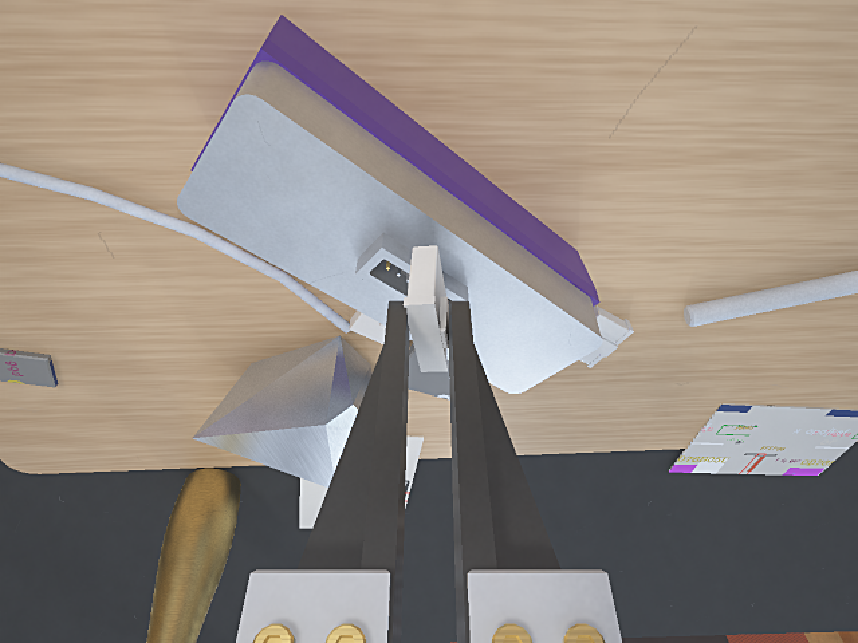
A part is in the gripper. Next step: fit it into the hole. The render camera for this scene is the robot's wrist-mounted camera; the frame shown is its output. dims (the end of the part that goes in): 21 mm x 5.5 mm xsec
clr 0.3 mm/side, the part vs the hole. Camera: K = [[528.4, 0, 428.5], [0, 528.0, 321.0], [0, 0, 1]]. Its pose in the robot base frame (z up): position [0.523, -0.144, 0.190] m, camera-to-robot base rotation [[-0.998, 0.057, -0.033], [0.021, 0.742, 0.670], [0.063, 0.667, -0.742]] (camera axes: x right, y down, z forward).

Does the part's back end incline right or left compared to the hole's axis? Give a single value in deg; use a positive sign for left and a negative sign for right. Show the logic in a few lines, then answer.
Leading end at x=431, y=280
10 mm back along its center line: x=429, y=314
If it were straight, that would be at x=431, y=312
The difference has a component of 1.9 px left
At about 4.71 px/mm, that's 1.9 / 4.71 = 0.4 mm
Its back end leans asin(0.4 / 10) = 2° that way, so its leading end points right
=> +2
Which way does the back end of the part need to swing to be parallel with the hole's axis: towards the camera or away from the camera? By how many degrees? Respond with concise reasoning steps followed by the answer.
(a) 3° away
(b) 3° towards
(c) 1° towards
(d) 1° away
Leading end at x=431, y=280
10 mm back along its center line: x=429, y=314
If it were straight, that would be at x=431, y=312
The difference has a component of 1.9 px away from the camera
At about 3.25 px/mm, that's 1.9 / 3.25 = 0.6 mm
Its back end leans asin(0.6 / 10) = 3° that way, so its leading end points towards the camera
=> b
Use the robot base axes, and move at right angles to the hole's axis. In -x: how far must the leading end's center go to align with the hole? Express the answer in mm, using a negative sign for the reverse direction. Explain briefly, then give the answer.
Move right ≈ -4.2 mm, along [-1.00, 0.06, 0.07]
Move away from the camera ≈ 5.0 mm, along [0.05, 0.99, -0.09]
x: -4.2 × -1.0 + 5.0 × 0.05 = 4.4 mm
=> -4.4
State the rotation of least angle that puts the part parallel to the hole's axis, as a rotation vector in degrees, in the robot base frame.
[3, -3, 0]
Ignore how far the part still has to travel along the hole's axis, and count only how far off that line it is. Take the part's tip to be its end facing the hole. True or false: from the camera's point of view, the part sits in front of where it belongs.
True
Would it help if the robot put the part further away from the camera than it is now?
Yes
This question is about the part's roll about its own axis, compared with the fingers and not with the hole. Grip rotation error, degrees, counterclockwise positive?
+8°
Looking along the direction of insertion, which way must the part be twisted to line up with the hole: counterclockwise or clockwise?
counterclockwise
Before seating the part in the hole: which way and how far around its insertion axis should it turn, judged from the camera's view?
counterclockwise 42°
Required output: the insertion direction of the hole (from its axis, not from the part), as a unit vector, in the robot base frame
[-0.08, -0.09, -0.99]
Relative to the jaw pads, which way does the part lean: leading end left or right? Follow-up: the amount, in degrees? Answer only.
3° right
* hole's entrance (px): x=413, y=288
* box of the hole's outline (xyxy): [368, 258, 455, 315]
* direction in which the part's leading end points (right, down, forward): [0.06, -0.77, 0.63]
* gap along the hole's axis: 2.2 mm
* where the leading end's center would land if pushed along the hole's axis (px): x=431, y=273
